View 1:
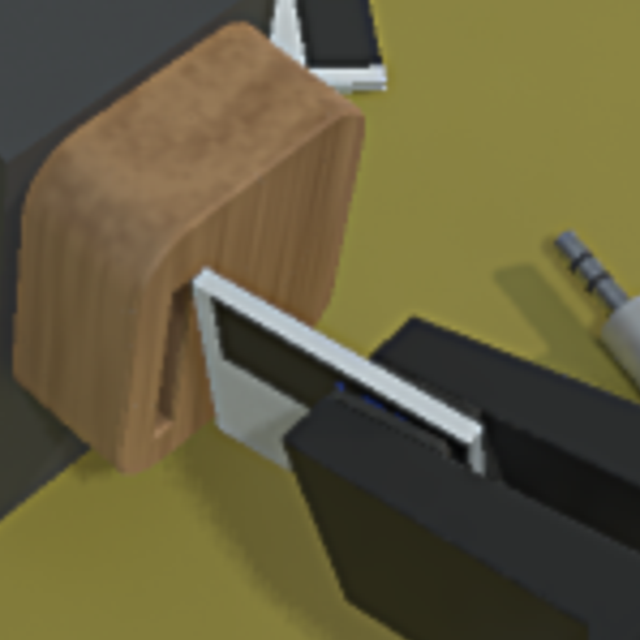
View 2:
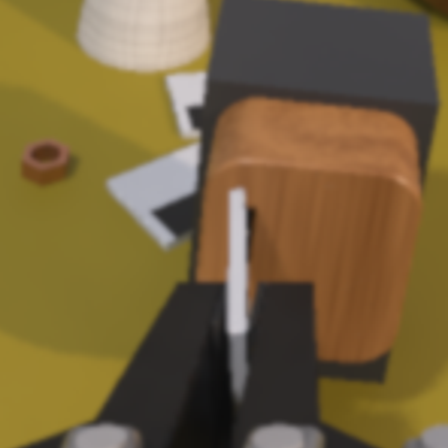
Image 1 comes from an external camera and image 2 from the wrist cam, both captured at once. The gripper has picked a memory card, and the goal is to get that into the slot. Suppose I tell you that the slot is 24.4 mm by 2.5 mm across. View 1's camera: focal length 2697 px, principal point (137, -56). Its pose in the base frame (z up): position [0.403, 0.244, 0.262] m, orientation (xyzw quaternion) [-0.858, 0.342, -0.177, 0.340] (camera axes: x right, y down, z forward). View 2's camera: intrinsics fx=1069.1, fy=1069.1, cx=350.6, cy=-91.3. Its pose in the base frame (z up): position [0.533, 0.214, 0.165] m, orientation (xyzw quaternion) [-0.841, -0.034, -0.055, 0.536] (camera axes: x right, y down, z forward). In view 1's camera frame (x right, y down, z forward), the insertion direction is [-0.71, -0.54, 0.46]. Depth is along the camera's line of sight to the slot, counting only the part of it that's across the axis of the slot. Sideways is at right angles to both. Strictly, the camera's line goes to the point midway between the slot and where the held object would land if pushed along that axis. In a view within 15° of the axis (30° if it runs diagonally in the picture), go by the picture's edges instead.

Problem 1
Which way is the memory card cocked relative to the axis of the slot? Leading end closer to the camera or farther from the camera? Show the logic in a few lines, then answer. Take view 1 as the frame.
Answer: Leading end at (210, 349)
10 mm back along its center line: (291, 397)
If it were straight, that would be at (284, 412)
The difference has a component of 3.0 px closer to the camera
At about 3.41 px/mm, that's 3.0 / 3.41 = 0.9 mm
Its rear end leans asin(0.9 / 10) = 5° that way, so its leading end points farther from the camera
Final answer: Farther
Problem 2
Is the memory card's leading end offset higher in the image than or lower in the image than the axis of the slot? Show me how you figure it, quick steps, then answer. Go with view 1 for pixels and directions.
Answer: Leading end at (210, 349), slot at (173, 360)
Gap along the axis ≈ 4.5 mm
Pushed straight in, it lands at (178, 322)
Its miss has a component of 32.0 px up in the image
Scale that way ≈ 10.03 px/mm
Offset = 32.0 / 10.03 = 3.2 mm
Final answer: Higher
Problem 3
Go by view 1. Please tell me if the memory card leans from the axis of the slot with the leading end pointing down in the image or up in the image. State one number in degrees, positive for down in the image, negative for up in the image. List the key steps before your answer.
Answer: Leading end at (210, 349)
10 mm back along its center line: (291, 397)
If it were straight, that would be at (284, 412)
The difference has a component of 15.4 px up in the image
At about 10.38 px/mm, that's 15.4 / 10.38 = 1.5 mm
Its rear end leans asin(1.5 / 10) = 9° that way, so its leading end points down in the image
Final answer: 9
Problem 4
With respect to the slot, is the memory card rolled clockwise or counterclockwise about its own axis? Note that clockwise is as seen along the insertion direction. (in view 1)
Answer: Counterclockwise
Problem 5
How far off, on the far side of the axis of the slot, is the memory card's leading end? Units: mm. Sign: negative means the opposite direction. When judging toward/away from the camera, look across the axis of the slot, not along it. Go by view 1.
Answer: -5.6
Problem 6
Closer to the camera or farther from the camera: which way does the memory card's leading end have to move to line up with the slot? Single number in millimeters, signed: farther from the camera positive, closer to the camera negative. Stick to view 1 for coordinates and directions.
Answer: 5.6
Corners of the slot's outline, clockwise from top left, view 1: (174, 293), (192, 279), (172, 423), (155, 436)
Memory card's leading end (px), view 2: (240, 258)
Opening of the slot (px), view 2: (240, 269)
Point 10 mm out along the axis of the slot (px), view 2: (233, 317)
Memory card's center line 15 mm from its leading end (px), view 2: (240, 322)
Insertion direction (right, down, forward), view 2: [0.00, -0.42, 0.91]
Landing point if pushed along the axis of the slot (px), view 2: (242, 237)
